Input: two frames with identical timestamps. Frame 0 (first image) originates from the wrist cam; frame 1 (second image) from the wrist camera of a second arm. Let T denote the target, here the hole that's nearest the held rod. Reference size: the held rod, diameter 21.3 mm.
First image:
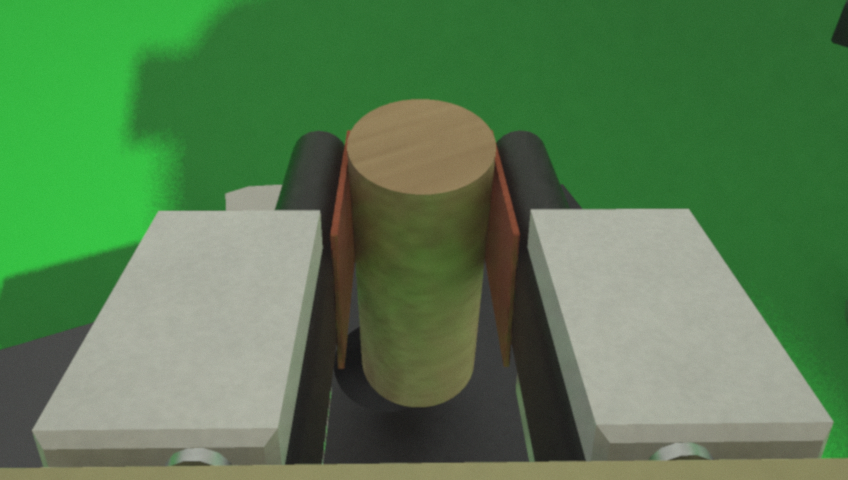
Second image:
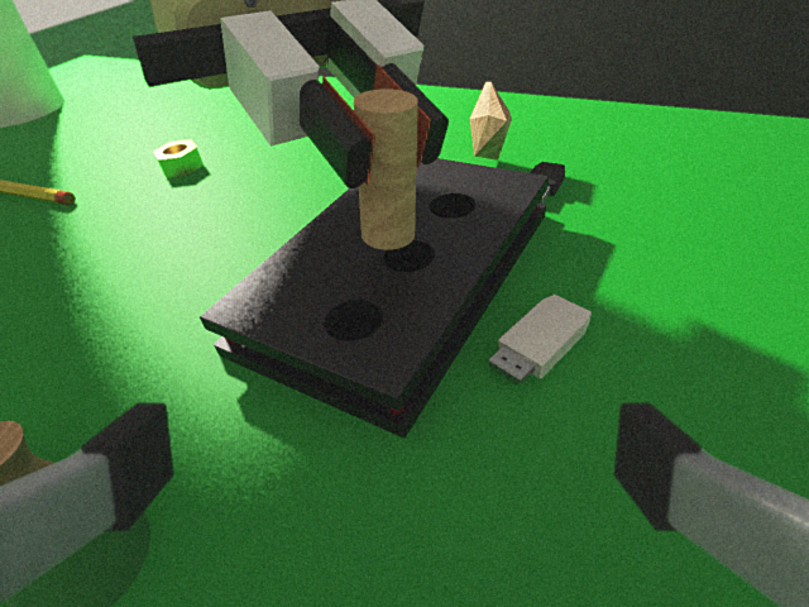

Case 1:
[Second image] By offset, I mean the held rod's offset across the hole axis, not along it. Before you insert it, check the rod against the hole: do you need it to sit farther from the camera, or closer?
Closer

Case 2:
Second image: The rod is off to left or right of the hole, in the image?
Left

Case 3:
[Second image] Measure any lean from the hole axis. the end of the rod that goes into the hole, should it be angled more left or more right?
right
